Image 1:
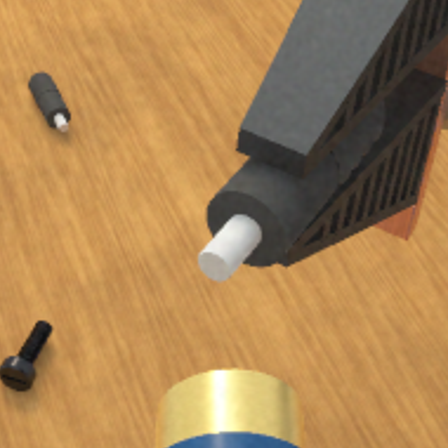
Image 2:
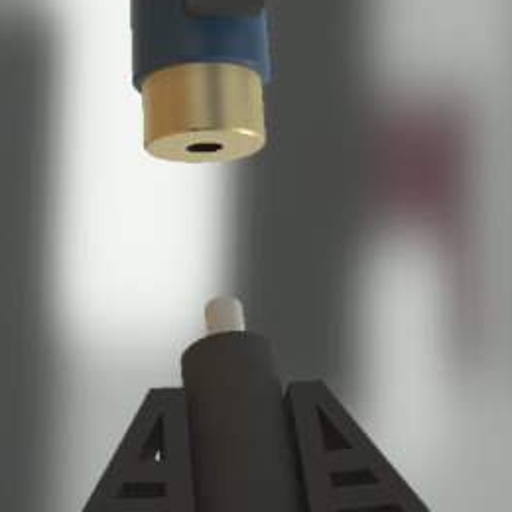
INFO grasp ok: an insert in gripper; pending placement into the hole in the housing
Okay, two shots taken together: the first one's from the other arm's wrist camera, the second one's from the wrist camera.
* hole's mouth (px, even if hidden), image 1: [229, 412]
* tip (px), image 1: [213, 266]
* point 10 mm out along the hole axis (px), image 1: [229, 352]
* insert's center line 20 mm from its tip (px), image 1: [279, 189]
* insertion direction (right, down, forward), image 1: [-0.08, 0.59, -0.80]
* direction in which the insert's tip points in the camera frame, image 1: [-0.59, 0.48, -0.65]
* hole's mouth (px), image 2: [204, 147]
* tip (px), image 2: [222, 306]
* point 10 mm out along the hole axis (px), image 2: [207, 212]
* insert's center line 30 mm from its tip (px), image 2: [242, 490]
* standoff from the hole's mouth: 23.8 mm
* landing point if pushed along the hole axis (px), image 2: [215, 151]
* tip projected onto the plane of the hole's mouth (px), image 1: [214, 402]

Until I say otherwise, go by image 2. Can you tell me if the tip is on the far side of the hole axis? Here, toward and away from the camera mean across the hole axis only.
yes

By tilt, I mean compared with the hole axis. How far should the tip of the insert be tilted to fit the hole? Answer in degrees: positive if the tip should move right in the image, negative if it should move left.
+3.3°

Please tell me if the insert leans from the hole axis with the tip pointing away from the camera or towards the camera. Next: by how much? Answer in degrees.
away, 31.0 degrees

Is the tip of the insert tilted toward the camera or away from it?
away

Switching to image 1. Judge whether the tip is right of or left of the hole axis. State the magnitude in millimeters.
left, 1.9 mm

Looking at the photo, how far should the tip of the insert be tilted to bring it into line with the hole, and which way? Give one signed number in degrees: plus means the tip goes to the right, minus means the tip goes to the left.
30.9°

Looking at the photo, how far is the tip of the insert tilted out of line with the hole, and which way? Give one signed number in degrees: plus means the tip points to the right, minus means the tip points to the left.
-30.9°

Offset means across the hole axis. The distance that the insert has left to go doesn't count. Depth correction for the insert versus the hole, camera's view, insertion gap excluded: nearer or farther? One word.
farther

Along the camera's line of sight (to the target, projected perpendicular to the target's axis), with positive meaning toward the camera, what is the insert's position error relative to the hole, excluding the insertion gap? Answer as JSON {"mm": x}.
{"mm": 2.1}
